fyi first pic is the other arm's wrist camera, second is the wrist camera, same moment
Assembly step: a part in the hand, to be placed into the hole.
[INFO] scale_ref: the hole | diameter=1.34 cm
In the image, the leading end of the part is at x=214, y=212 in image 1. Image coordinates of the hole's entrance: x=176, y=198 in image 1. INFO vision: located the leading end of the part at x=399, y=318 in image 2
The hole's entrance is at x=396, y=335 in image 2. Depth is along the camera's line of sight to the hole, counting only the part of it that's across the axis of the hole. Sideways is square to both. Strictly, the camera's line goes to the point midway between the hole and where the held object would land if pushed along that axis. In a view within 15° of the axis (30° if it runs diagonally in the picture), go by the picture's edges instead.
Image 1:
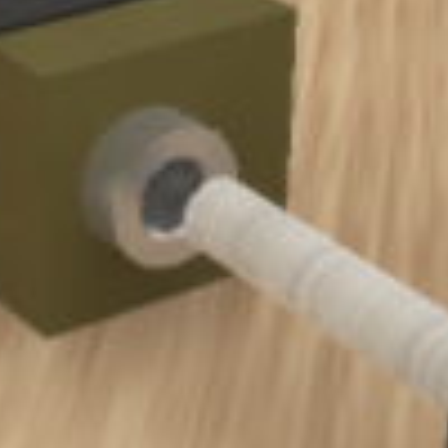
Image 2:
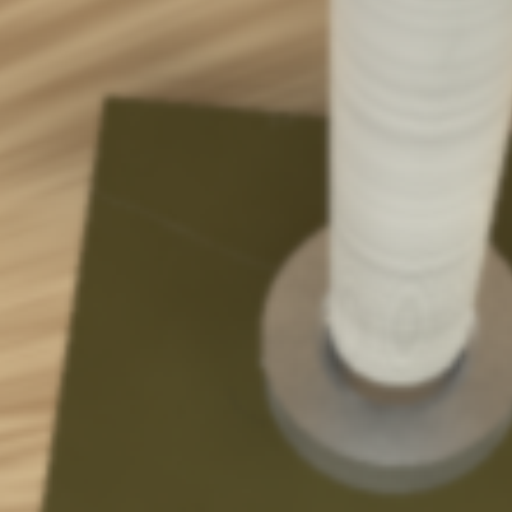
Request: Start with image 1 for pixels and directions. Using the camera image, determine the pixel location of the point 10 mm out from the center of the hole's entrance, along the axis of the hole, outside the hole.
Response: x=212, y=221
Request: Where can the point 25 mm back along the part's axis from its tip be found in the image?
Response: x=309, y=274
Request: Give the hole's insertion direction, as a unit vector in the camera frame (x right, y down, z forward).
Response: [-0.56, -0.42, 0.72]
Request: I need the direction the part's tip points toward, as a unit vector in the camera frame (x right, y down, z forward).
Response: [-0.56, -0.42, 0.71]
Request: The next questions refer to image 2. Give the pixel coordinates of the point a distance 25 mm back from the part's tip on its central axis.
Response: x=409, y=215
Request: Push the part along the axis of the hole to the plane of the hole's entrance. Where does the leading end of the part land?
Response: x=395, y=353
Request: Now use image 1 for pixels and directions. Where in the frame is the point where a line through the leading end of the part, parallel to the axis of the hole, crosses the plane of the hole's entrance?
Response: x=176, y=188
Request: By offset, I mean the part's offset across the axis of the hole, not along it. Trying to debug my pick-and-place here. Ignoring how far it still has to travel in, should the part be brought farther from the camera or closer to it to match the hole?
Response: Farther
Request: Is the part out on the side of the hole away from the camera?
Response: No
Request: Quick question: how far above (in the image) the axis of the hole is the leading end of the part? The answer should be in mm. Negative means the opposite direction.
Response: 1.4
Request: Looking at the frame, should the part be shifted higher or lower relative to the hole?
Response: Lower
